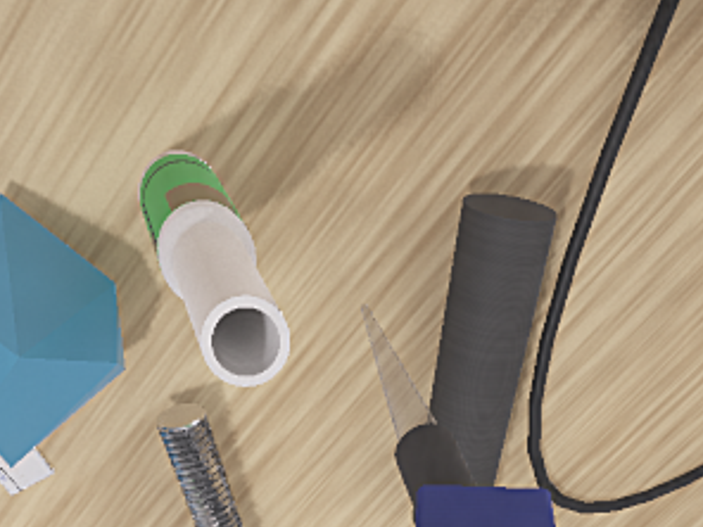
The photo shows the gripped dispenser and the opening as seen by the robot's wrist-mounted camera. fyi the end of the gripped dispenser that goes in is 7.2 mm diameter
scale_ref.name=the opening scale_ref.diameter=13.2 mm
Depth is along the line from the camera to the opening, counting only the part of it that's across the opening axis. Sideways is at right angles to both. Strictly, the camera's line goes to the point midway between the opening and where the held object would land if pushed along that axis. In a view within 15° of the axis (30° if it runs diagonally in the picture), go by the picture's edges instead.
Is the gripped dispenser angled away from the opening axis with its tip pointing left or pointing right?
right
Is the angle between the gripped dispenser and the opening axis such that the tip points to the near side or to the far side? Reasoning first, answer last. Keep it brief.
If it were straight, the gripped dispenser would be seen about 25° from end-on
It's seen about 30° from end-on
Its back end leans 30 - 25 = 5° to the far side, so its tip points to the near side
So: near side
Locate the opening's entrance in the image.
(246, 342)
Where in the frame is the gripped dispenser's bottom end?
(364, 307)
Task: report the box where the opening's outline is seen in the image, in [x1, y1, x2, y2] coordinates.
[211, 307, 280, 376]
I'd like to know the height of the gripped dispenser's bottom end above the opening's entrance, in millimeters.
5.7 mm
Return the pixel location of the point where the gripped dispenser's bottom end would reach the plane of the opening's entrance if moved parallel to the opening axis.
(356, 296)
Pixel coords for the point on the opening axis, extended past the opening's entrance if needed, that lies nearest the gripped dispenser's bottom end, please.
(251, 355)
